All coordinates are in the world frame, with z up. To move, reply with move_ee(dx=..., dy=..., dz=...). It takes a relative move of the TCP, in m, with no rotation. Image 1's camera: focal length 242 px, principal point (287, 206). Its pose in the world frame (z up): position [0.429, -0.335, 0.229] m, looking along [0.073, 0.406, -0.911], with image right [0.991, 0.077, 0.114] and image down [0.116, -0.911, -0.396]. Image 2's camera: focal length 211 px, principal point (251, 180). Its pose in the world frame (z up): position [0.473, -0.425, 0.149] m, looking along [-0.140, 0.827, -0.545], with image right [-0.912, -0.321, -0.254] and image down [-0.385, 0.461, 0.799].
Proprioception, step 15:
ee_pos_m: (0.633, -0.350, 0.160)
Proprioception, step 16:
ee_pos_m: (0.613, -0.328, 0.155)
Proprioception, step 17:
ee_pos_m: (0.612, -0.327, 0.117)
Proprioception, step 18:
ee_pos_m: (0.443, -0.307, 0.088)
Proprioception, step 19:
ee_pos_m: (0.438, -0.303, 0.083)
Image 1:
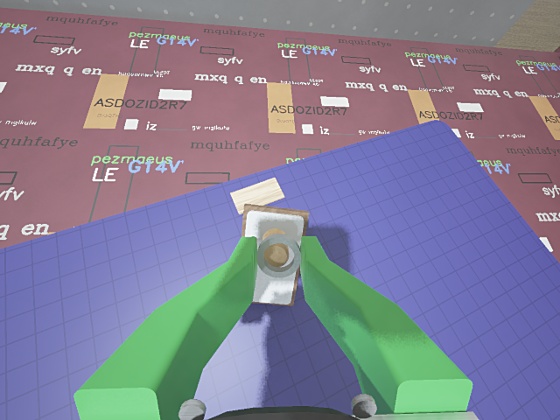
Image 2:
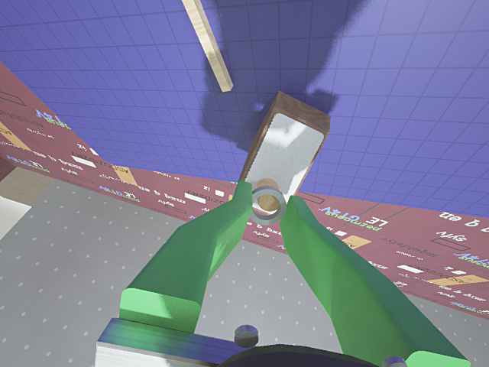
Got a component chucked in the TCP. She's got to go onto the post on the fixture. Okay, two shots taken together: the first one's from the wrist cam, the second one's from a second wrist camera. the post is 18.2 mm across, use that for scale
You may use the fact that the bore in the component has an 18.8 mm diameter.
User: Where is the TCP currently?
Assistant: (0.438, -0.303, 0.083)
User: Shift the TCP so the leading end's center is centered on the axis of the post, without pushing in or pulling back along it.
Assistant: move_ee(dx=-0.002, dy=-0.002, dz=-0.002)
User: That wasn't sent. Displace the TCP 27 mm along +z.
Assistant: move_ee(dx=0.000, dy=0.000, dz=0.027)
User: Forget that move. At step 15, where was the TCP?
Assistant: (0.633, -0.350, 0.160)
